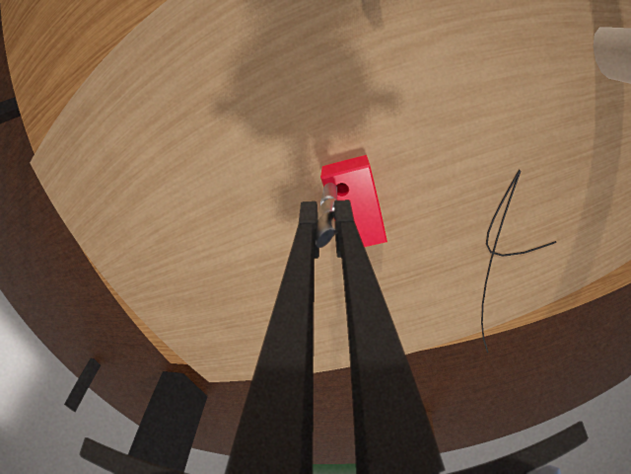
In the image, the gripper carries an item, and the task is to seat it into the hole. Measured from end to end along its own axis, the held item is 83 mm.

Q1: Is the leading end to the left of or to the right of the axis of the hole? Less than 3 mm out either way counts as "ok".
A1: left
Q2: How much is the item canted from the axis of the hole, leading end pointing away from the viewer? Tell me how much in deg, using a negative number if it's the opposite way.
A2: 10
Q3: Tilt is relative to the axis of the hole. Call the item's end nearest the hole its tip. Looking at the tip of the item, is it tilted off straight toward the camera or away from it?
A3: Away
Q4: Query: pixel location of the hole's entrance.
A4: [341, 189]
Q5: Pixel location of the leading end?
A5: [330, 189]
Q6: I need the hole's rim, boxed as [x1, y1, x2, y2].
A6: [334, 182, 349, 196]
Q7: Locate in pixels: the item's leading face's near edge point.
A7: [330, 183]
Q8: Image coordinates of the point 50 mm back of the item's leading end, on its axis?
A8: [328, 211]
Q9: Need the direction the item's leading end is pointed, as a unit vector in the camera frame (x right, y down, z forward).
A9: [0.07, -0.38, 0.92]
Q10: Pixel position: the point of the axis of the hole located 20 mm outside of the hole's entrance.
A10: [342, 202]
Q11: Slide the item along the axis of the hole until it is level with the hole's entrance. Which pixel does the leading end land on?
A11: [330, 188]
